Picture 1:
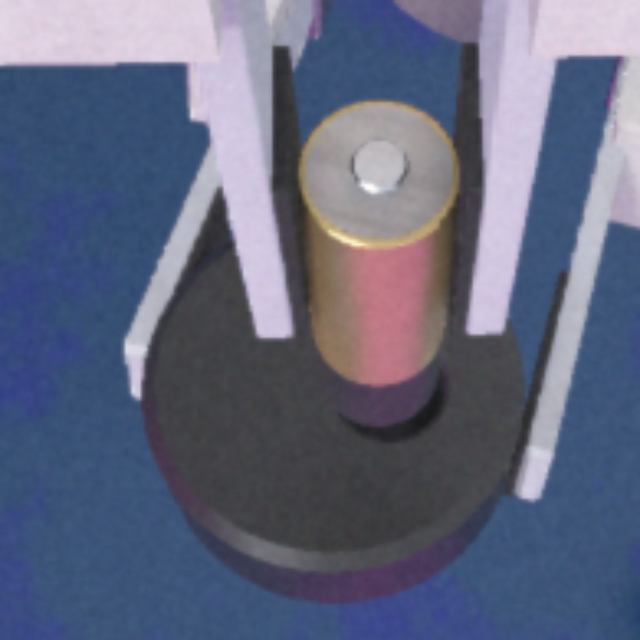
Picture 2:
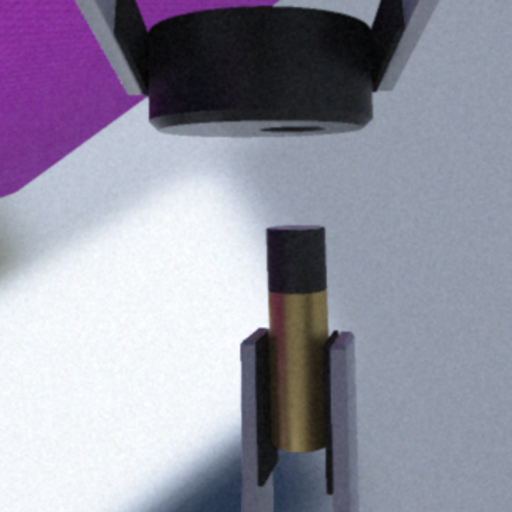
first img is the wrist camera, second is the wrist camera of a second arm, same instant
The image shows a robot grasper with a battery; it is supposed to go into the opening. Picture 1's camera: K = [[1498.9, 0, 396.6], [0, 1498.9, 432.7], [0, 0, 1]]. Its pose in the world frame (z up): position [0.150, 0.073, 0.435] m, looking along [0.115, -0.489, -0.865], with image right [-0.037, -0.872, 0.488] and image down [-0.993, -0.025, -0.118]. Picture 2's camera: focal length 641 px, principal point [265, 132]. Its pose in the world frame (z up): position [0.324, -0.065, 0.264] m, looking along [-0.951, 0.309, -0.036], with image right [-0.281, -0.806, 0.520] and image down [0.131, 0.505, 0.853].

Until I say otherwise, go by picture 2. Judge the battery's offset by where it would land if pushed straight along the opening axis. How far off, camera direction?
6.6 mm too far from the camera.
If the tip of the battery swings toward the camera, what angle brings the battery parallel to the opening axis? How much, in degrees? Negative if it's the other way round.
0
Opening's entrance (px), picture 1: [389, 385]
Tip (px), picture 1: [377, 369]
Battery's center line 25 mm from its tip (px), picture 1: [378, 285]
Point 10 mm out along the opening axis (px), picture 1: [390, 358]
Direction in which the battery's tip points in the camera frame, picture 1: [-0.01, 0.30, 0.95]
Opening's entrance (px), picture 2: [293, 129]
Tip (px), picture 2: [295, 227]
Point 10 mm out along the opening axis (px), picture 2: [294, 172]
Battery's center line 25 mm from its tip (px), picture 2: [298, 332]
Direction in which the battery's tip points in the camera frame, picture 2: [-0.03, -1.00, 0.07]
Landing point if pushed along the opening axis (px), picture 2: [293, 131]
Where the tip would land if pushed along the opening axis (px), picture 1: [378, 430]
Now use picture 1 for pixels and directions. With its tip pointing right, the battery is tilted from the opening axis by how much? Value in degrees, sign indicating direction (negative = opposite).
-1
